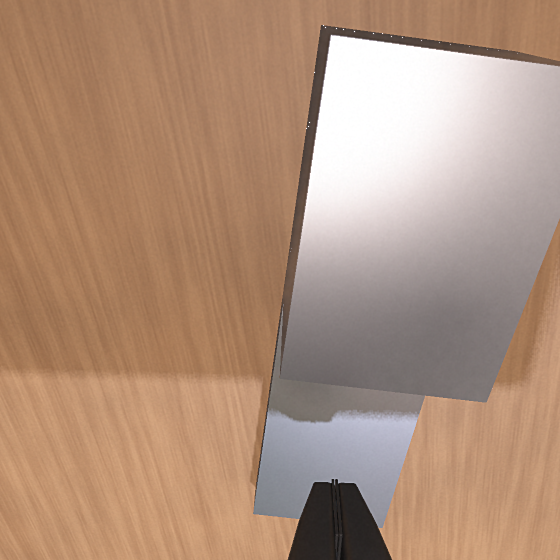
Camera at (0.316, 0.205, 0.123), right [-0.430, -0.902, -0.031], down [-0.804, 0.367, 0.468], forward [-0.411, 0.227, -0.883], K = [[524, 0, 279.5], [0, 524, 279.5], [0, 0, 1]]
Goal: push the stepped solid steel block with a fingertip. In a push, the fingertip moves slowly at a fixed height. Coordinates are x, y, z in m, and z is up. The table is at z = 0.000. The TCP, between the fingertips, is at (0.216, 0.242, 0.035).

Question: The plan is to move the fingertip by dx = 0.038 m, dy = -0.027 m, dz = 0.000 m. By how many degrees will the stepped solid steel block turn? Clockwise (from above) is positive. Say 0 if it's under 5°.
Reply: 0

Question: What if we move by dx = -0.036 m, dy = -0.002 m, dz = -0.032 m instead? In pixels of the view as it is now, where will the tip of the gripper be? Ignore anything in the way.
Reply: (375, 483)
